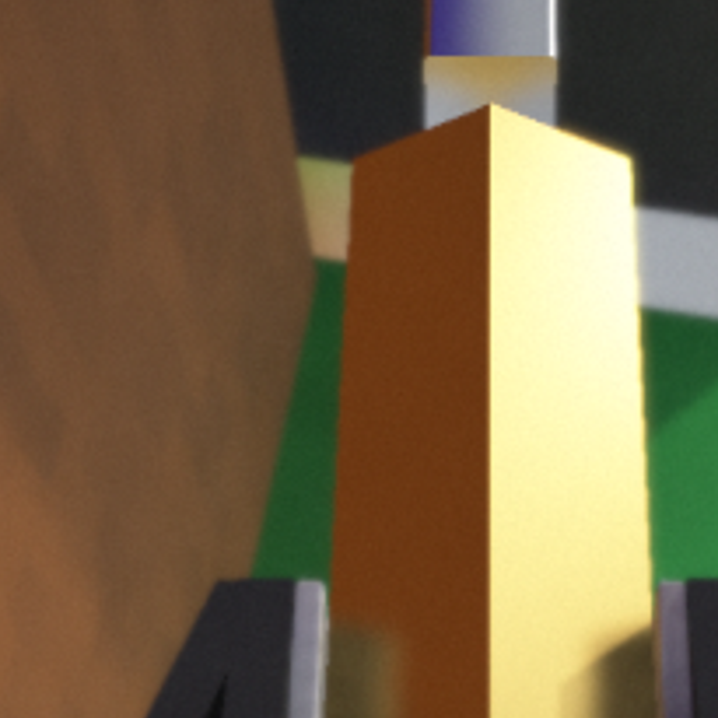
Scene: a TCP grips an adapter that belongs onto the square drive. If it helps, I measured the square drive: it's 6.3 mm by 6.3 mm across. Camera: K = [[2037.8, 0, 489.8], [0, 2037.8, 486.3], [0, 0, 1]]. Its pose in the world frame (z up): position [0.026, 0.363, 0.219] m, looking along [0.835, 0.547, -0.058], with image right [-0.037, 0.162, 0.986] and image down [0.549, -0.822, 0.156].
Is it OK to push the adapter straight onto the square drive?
Yes. It's lined up and straight, so slide it straight on.

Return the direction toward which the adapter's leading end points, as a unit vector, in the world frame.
[0.00, 0.99, -0.16]
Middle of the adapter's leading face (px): (490, 207)
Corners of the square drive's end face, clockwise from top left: (423, 55), (557, 55), (553, 147), (427, 147)
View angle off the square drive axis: 46°
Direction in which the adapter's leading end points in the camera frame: [0.00, -0.84, 0.55]
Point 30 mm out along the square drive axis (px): (490, 641)
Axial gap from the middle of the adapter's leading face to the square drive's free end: 7 mm
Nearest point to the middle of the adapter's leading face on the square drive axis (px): (490, 207)
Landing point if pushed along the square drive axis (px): (490, 102)
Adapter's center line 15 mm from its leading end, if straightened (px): (490, 473)
